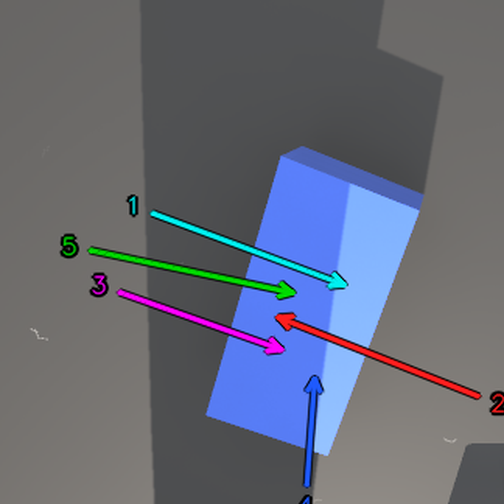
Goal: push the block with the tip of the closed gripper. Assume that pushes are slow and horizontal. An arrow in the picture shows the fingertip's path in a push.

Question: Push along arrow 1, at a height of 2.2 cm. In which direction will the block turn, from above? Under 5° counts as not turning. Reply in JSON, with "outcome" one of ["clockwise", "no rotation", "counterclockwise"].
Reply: {"outcome": "clockwise"}
